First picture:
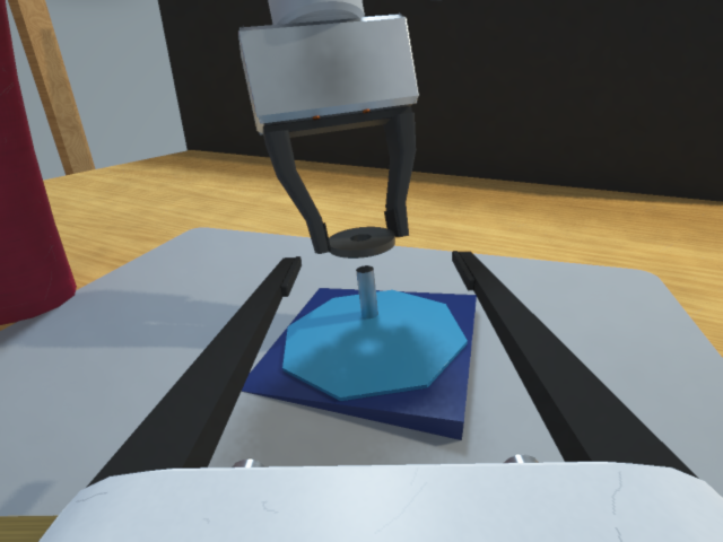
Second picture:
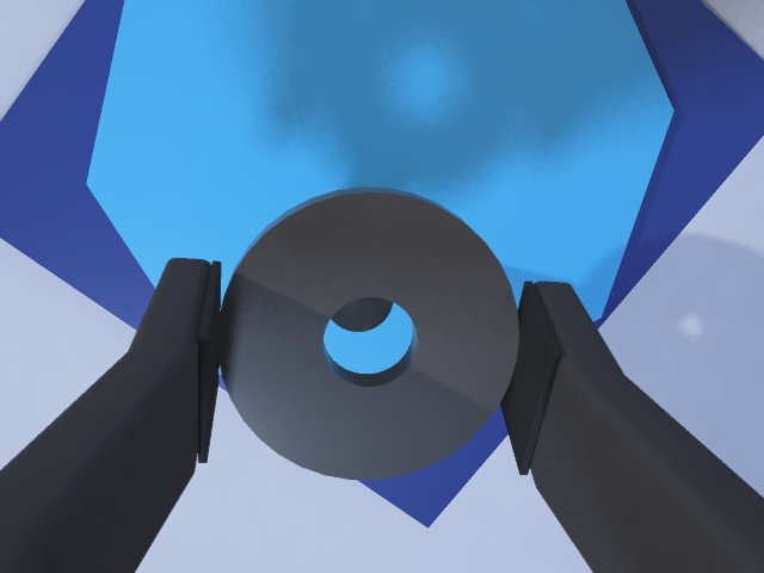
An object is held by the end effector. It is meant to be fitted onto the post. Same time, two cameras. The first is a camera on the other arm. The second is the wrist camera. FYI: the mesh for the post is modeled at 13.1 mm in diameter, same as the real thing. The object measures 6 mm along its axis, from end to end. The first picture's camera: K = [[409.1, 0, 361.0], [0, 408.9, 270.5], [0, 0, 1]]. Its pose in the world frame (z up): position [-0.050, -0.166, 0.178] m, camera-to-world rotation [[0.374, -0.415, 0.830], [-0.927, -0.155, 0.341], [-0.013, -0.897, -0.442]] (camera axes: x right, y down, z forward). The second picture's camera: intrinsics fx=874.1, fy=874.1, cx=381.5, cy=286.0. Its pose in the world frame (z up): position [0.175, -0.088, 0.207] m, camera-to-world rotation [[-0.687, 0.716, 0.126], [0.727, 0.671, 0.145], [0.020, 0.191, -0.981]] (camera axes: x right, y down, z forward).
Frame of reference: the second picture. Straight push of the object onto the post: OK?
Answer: Yes. It's lined up and straight, so slide it straight on.
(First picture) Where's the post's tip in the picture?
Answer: (364, 269)
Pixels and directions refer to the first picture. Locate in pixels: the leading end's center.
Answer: (361, 245)
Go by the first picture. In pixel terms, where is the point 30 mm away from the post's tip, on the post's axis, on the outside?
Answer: (360, 230)
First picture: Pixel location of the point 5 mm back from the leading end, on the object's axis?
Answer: (360, 238)
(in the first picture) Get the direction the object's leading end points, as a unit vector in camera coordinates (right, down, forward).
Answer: [0.10, 0.91, 0.41]
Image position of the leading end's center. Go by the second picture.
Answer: (367, 331)
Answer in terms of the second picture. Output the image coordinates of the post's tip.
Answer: (358, 298)
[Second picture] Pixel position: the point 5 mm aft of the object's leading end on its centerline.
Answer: (370, 340)
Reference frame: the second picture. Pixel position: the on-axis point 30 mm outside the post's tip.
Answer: (372, 349)
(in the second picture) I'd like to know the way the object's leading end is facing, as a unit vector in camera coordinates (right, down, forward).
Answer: [-0.09, -0.26, 0.96]
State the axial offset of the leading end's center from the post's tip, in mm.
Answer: 18.7 mm
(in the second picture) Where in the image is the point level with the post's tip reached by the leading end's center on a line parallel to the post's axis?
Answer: (359, 301)
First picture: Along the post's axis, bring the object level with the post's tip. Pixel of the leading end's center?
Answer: (364, 269)
